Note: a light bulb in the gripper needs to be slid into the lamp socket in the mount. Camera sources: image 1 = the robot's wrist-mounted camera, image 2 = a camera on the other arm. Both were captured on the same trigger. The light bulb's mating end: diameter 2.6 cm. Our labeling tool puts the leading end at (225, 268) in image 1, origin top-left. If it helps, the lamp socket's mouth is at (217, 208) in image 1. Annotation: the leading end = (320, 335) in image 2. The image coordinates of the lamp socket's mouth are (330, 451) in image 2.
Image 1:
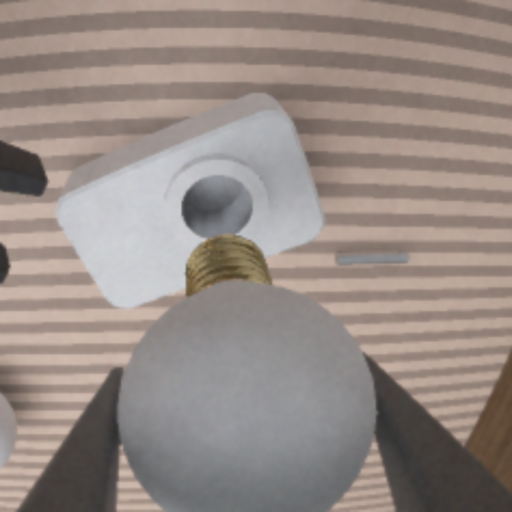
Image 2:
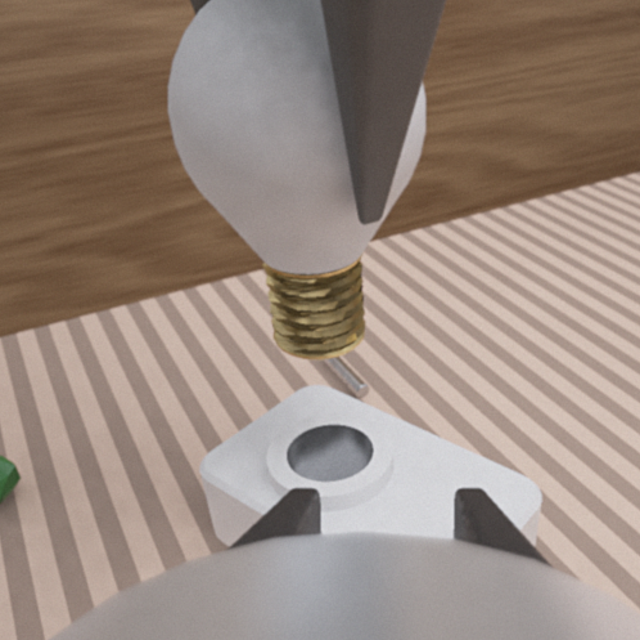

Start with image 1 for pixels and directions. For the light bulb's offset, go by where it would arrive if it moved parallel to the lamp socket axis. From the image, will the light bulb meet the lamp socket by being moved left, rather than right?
No
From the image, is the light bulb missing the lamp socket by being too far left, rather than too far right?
Yes
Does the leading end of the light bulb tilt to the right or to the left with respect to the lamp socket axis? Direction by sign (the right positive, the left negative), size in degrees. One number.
0.9
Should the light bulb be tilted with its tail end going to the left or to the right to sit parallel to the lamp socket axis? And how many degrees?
0.9° right
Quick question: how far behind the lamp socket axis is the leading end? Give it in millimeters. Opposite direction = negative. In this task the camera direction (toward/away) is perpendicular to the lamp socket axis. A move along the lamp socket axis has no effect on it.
-0.3
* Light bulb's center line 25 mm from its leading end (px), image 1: (233, 317)
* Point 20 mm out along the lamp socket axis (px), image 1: (222, 233)
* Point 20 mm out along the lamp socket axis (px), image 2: (325, 401)
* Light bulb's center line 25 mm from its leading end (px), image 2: (312, 253)
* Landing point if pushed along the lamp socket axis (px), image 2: (331, 453)
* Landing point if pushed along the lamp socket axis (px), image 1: (214, 208)
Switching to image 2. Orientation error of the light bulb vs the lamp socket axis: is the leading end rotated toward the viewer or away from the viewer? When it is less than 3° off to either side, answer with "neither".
neither
